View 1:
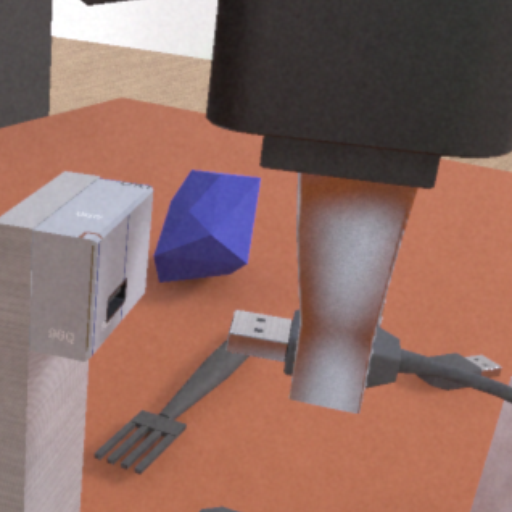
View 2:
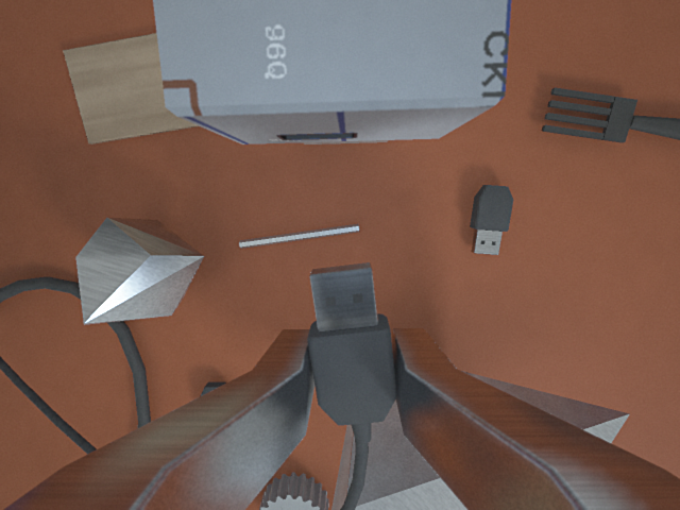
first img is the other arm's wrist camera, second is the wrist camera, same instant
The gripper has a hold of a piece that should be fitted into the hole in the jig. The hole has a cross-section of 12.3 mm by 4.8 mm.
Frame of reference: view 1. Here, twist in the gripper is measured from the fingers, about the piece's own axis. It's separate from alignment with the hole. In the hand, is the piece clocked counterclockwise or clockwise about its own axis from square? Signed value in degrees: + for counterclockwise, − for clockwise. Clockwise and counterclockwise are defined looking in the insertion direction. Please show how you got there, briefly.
Across its tip, its midline runs from [228, 339] to [231, 320]
Square in the fingers, that would run from [228, 339] to [231, 320]
So it's rolled about 0°
Final answer: 0

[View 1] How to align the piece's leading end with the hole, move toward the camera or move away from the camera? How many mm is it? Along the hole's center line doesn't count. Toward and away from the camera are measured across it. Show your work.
View 1: tip at [230, 330], hole at [116, 300]
View 2: tip at [340, 268], hole at [318, 136]
Let g be the gap along the axis, d the offset away from view 1's camera, and s the offset downward in view 1
s ≈ 1.7 mm
In view 1 it looks 24.4 mm out along the axis: 0.96 g + 0.27 d = 24.4
In view 2 it looks 3.5 mm across the axis (right is positive): 0.94 d - 0.33 s = 3.5
Solving: g = 24.2 mm, d = 4.3 mm
Final answer: Toward, 4.3 mm

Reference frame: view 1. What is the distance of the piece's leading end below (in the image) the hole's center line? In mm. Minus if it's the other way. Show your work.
Tip at [230, 330], hole at [116, 300]
Gap along the axis ≈ 24.1 mm
Pushed straight in, it lands at [120, 308]
Its miss has a component of 8.1 px down in the image
Scale that way ≈ 4.65 px/mm
Offset = 8.1 / 4.65 = 1.7 mm
Final answer: +1.7

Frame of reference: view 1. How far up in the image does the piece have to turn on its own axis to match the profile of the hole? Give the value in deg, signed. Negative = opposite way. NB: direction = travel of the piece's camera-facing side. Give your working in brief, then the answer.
Across its tip, its midline runs from [228, 339] to [231, 320]
Matched to the hole, that would run from [228, 339] to [231, 320]
So it's rolled about 0°
Final answer: 0

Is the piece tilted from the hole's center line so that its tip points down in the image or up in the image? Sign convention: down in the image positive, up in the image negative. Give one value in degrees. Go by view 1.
0

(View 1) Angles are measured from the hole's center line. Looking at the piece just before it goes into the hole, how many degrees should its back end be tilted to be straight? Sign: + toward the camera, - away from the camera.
+6°

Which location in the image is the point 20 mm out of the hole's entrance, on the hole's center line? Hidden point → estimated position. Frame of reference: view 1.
[209, 317]

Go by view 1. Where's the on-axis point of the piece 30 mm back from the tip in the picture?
[380, 357]

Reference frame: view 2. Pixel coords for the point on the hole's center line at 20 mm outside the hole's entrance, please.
[321, 251]

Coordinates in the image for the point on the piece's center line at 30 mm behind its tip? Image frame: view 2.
[358, 402]

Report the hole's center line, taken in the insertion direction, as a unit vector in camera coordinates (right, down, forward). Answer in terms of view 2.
[-0.02, -0.98, -0.19]

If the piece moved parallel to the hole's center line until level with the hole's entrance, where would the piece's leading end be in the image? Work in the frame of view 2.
[337, 138]

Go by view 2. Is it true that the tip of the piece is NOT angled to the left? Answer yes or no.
no
